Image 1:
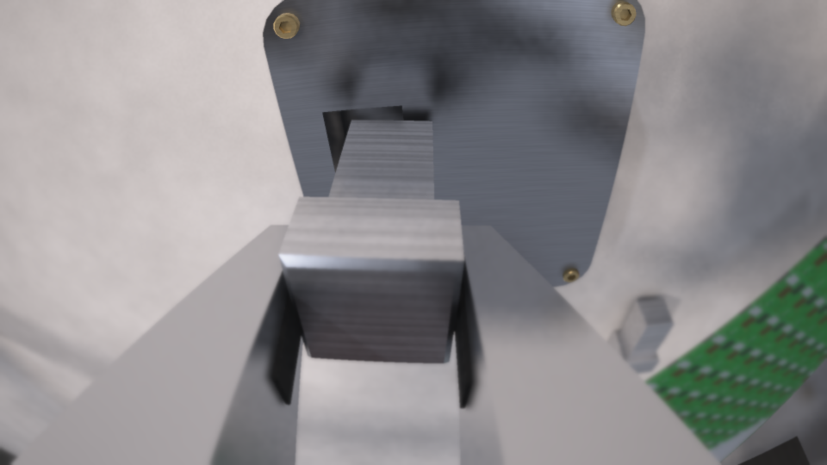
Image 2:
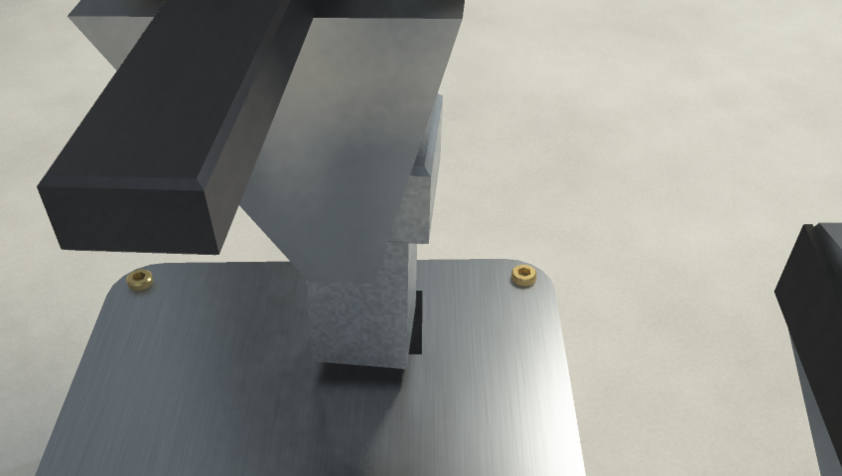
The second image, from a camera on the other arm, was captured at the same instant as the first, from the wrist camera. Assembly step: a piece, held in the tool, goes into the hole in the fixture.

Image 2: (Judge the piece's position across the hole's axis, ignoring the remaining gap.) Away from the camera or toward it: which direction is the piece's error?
Toward the camera.
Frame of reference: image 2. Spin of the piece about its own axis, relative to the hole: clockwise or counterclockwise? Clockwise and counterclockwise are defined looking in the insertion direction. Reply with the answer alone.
Clockwise
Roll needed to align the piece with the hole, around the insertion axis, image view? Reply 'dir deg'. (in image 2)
ccw 5
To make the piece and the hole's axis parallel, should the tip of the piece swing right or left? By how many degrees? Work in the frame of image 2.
Right, 2°
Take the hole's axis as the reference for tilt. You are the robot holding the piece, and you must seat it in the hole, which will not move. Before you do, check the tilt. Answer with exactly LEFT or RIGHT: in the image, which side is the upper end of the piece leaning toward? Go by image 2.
RIGHT
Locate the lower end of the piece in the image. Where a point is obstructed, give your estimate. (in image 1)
x=392, y=153
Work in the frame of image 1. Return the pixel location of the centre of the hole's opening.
x=366, y=142
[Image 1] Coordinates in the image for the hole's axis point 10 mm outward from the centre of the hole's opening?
x=362, y=170
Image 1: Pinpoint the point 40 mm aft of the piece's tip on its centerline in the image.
x=374, y=306
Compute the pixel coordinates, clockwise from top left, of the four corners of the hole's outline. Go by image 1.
x=322, y=112, x=402, y=105, x=408, y=171, x=335, y=176
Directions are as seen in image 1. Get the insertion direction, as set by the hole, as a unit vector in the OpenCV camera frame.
[0.00, -0.69, 0.72]
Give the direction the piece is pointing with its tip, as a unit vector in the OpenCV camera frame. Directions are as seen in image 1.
[0.02, -0.66, 0.75]
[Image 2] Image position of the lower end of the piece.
x=366, y=334
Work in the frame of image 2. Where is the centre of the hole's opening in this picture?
x=377, y=321
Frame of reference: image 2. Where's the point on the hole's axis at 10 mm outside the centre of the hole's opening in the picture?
x=374, y=280
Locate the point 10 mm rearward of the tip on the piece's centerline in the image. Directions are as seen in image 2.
x=365, y=291
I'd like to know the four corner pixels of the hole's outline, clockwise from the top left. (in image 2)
x=336, y=291, x=422, y=290, x=422, y=354, x=328, y=355
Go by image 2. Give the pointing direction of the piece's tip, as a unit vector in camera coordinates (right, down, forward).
[-0.02, 0.78, 0.62]
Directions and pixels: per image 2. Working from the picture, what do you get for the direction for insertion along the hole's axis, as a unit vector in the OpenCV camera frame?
[0.02, 0.77, 0.64]
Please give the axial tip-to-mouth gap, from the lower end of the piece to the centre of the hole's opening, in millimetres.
2.1 mm
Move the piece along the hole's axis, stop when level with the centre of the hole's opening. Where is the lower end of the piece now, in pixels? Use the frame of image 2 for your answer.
x=366, y=343
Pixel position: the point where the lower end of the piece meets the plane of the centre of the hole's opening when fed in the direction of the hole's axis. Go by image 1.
x=392, y=147
